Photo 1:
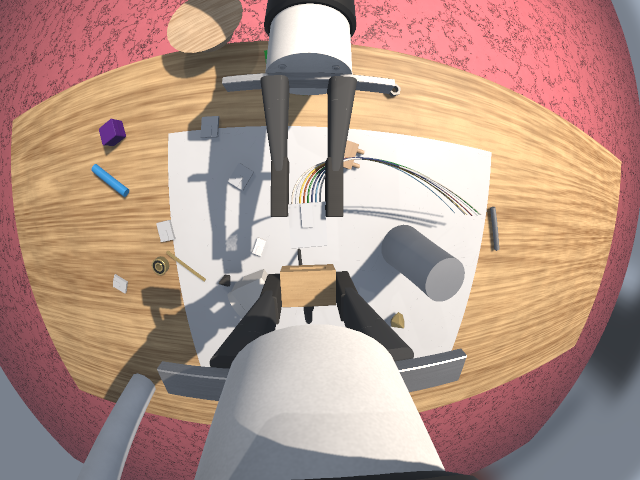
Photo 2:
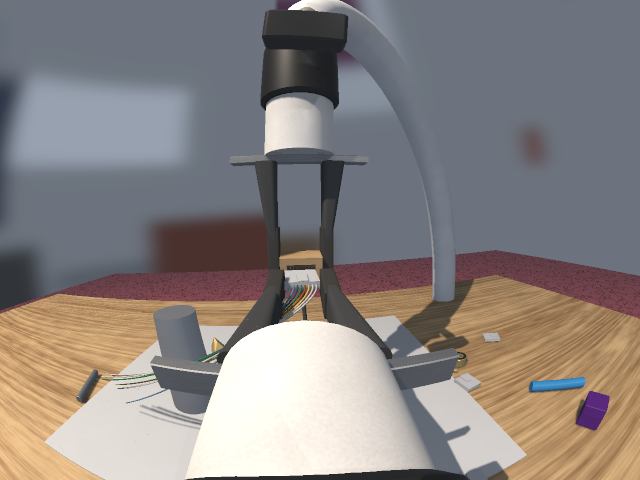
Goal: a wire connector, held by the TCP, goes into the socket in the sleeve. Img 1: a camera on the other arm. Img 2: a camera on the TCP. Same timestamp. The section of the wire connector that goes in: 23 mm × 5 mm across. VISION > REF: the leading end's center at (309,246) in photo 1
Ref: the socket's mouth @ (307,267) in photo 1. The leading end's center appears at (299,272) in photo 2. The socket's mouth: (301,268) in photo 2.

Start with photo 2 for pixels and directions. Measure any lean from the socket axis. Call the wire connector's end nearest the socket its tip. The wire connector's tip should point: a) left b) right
b

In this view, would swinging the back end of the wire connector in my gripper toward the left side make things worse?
No

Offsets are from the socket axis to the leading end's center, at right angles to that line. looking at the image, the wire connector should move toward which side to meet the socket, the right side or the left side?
the right side

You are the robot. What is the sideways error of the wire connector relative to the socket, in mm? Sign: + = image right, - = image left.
-1.5 mm

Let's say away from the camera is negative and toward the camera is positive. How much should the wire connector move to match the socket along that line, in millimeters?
-1.4 mm
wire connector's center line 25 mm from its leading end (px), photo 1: (306,207)
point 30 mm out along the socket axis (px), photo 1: (306,222)
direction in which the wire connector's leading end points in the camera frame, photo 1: [0.07, 0.98, 0.17]
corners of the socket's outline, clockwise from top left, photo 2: (286,265), (315,264), (315,271), (286,272)
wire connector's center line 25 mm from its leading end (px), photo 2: (302,284)
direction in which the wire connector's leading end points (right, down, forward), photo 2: [-0.15, -0.18, 0.97]
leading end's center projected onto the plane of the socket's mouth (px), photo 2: (299,267)
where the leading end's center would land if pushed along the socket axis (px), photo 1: (310,268)

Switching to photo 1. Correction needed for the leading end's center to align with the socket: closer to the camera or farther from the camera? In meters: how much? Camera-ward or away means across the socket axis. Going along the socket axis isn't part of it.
farther, 0.0012 m

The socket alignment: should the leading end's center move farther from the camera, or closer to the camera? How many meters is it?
farther, 0.0012 m
